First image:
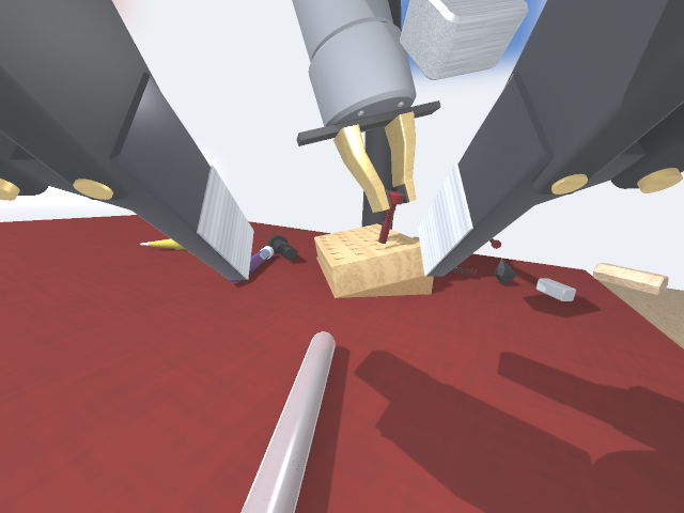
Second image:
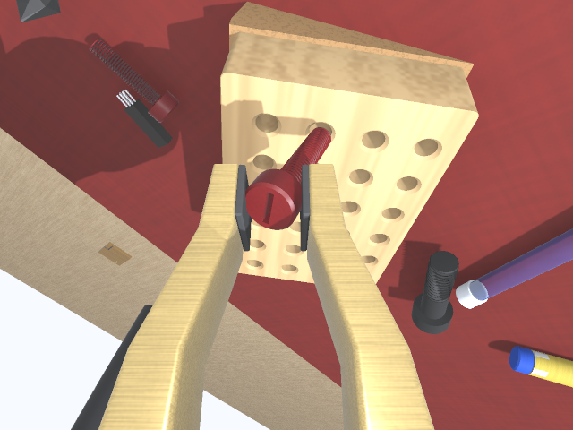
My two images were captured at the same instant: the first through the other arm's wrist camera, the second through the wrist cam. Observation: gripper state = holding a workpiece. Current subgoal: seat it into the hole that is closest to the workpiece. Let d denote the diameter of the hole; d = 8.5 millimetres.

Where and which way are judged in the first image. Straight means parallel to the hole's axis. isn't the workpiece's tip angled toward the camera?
no
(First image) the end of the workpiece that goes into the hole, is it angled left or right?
left
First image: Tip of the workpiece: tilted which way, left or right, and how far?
21° to the left
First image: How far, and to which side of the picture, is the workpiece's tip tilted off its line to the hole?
21° to the left
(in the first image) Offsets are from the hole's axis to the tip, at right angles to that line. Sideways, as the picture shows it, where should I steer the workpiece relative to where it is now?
Further left
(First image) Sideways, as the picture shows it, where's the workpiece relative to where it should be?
Too far right
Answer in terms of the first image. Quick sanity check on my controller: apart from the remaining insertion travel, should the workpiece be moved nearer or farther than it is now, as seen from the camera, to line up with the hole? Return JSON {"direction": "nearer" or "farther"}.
{"direction": "farther"}
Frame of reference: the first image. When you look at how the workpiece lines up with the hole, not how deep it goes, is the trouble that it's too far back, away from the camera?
No
